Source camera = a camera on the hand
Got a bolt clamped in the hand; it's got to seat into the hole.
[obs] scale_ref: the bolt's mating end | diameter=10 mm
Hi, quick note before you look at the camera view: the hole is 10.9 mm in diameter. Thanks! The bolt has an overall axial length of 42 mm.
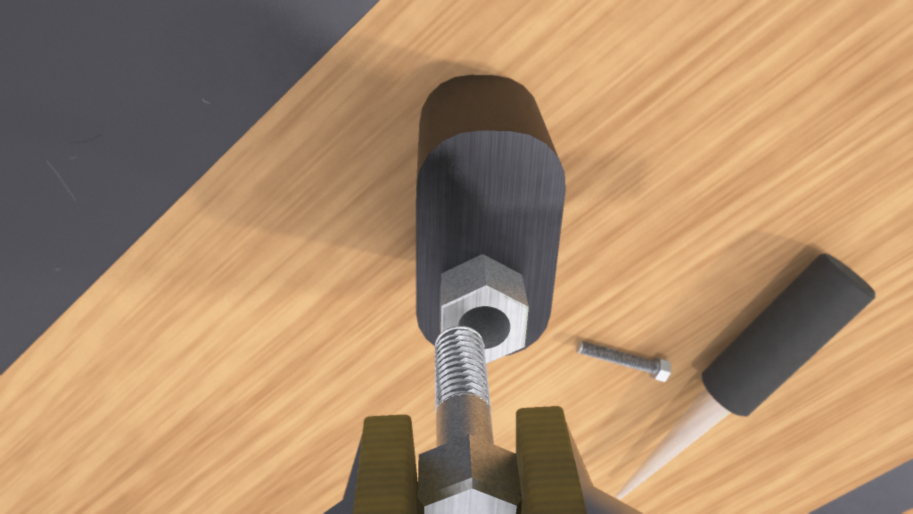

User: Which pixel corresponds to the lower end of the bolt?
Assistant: (459, 344)

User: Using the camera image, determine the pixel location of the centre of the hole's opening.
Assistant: (483, 328)

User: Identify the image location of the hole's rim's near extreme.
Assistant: (482, 306)

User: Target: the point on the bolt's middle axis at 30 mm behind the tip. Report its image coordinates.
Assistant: (466, 462)

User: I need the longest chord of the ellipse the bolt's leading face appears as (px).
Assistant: 48 px

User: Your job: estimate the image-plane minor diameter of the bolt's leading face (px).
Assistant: 37 px

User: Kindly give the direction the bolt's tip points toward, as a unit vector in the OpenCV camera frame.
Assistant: [-0.03, -0.54, 0.84]

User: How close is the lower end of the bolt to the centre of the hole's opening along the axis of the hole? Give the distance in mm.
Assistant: 4.6 mm

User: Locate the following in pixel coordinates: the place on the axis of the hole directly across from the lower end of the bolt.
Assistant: (485, 341)

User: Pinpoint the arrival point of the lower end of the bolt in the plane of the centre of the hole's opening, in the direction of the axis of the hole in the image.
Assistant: (458, 330)

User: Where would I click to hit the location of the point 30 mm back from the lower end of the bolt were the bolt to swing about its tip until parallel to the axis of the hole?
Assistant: (465, 456)

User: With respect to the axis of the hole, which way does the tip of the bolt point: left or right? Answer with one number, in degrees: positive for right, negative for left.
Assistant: 0

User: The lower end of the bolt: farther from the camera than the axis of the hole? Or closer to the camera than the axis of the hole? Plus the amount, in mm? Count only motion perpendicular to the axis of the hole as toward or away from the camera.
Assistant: Farther, 0.1 mm

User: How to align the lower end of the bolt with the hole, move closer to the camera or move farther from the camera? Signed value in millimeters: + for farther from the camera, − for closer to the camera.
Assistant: -0.1

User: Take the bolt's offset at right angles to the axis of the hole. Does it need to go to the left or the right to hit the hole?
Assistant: right

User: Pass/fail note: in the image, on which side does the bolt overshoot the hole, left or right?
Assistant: Left

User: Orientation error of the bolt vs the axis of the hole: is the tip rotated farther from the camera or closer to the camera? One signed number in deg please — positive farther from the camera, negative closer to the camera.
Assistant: -3

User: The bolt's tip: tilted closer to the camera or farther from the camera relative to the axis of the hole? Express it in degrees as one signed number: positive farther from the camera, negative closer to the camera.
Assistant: -3
